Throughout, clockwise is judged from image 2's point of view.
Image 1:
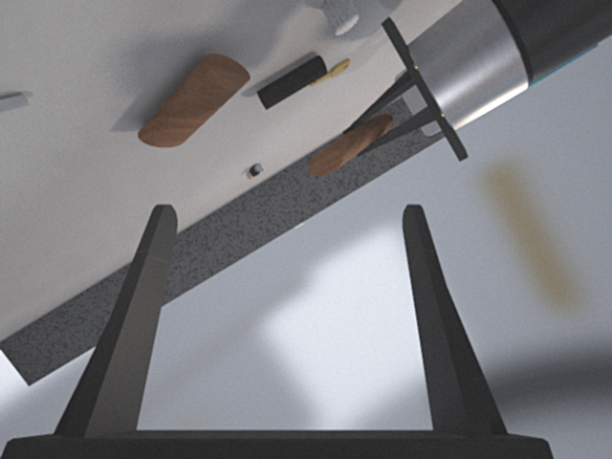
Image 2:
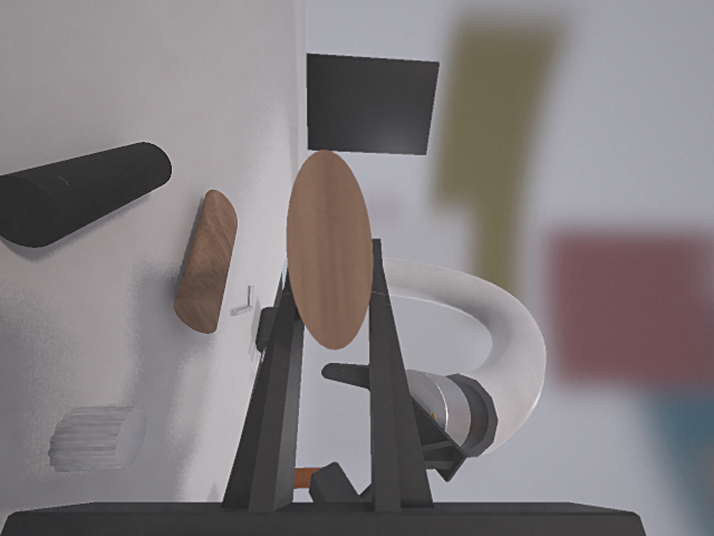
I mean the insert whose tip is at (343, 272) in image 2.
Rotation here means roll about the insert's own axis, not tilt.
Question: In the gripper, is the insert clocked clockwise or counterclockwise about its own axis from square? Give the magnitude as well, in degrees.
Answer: Counterclockwise, 4 degrees
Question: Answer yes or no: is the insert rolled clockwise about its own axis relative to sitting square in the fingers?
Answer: No
